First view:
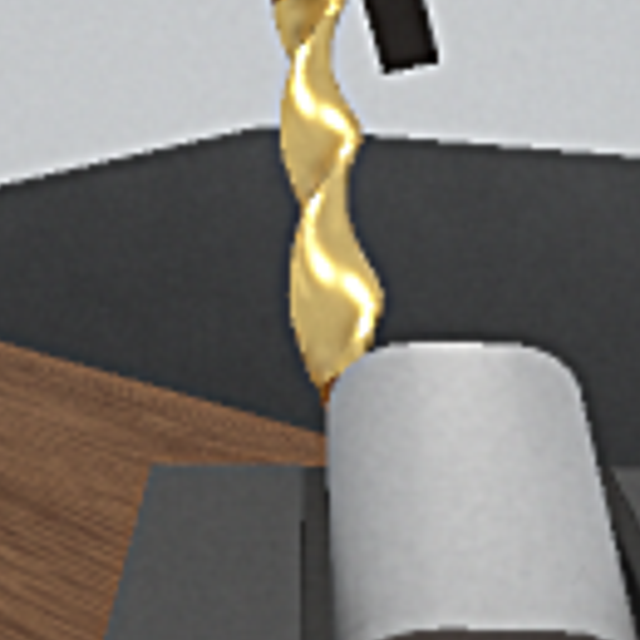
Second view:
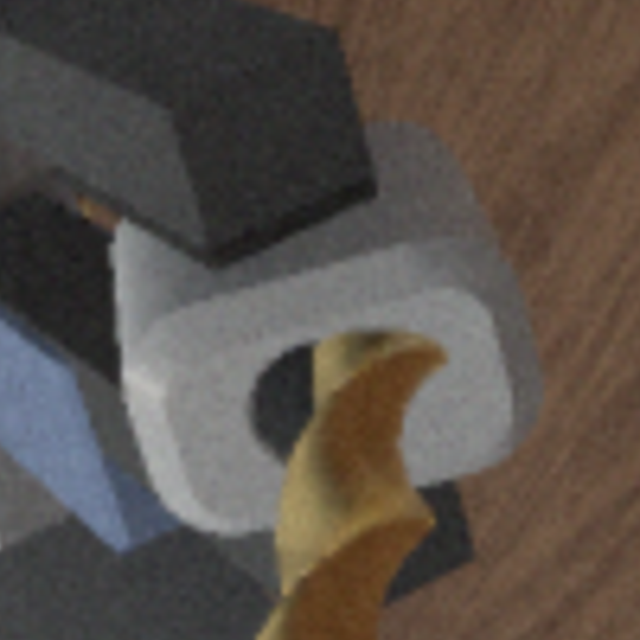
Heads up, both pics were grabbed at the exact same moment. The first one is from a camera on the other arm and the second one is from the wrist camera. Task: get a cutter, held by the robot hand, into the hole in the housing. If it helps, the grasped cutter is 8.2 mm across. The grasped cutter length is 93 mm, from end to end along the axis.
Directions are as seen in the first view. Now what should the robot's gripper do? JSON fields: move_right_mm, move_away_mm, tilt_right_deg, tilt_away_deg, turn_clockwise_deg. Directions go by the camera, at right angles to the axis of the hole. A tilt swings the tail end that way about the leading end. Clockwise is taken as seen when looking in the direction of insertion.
{"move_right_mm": 7.1, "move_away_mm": -3.6, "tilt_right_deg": 3, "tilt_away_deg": 11, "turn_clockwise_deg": 0}
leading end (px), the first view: (345, 403)
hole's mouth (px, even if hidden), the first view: (439, 445)
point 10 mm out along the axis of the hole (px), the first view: (430, 353)
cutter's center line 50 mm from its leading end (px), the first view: (310, 12)
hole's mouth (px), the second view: (322, 406)
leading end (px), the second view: (380, 356)
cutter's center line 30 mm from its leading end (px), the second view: (340, 616)
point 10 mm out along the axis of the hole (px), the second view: (341, 480)
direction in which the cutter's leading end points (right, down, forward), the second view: [0.20, -0.43, 0.88]
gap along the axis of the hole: 8.6 mm
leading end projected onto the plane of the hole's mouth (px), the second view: (361, 298)
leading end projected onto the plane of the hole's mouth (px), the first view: (347, 484)
